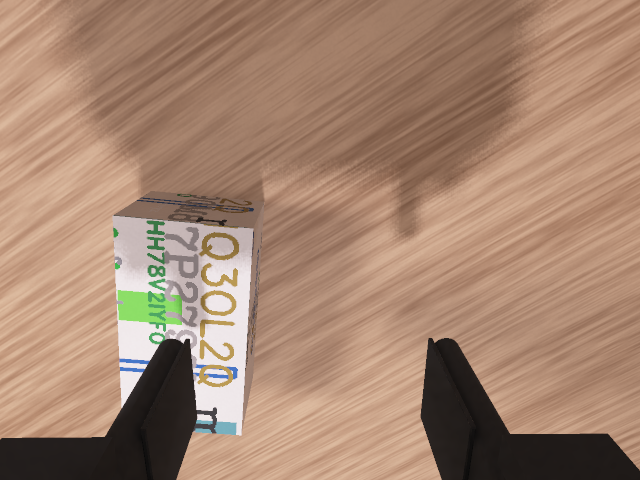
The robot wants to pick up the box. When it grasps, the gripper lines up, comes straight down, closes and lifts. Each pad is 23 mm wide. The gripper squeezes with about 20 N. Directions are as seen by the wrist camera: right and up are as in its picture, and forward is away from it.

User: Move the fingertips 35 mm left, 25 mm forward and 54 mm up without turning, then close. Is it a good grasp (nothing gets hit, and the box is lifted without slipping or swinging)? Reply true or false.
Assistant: false
